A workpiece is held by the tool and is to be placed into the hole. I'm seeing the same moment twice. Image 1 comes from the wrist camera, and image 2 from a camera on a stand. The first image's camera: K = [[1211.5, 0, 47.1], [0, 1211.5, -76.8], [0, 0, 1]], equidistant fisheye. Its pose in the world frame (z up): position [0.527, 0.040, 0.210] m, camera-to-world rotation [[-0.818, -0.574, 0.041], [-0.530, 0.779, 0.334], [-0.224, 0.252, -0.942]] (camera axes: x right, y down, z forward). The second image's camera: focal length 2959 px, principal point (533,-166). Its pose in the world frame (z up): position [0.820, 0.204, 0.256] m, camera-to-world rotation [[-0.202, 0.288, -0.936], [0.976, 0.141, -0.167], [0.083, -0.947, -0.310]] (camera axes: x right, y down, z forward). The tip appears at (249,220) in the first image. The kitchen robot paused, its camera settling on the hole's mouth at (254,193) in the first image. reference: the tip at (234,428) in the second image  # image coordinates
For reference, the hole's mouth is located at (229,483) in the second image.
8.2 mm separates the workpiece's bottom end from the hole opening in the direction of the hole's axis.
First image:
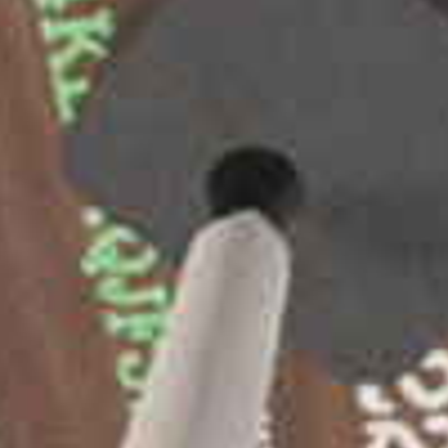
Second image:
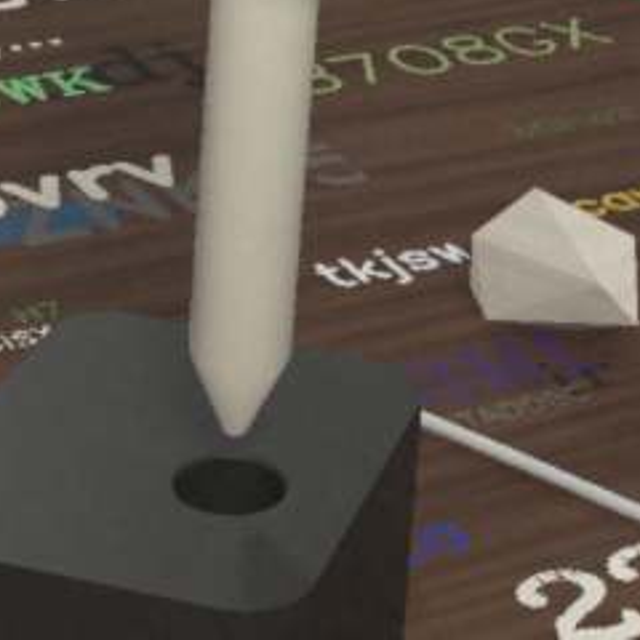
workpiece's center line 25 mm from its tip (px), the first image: (226,315)
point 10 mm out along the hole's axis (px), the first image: (249,225)
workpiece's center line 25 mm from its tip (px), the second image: (246,260)
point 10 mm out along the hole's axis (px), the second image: (233,416)
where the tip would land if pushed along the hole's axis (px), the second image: (231,483)
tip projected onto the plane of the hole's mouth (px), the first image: (254,194)
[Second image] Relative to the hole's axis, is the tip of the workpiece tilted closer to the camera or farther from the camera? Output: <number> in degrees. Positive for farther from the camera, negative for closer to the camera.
2
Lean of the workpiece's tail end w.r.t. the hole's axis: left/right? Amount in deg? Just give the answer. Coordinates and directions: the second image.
1 degree right
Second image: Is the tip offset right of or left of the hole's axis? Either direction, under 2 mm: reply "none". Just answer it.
none
